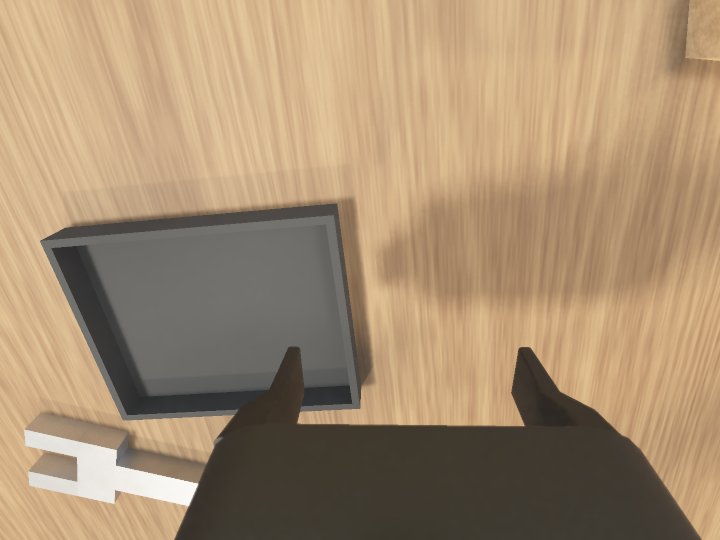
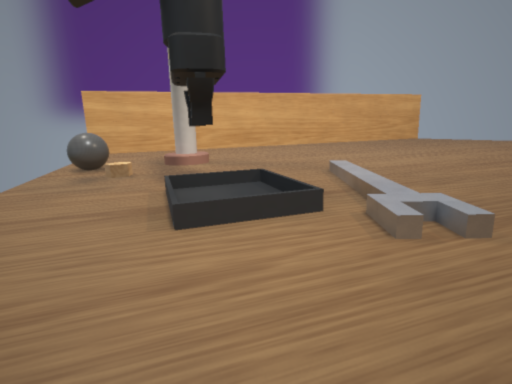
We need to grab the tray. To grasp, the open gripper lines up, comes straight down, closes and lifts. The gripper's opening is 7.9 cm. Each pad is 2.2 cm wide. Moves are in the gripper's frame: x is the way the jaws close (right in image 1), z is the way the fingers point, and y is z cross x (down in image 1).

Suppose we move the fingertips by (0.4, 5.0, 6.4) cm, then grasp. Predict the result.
It's held firmly, and lifts cleanly.
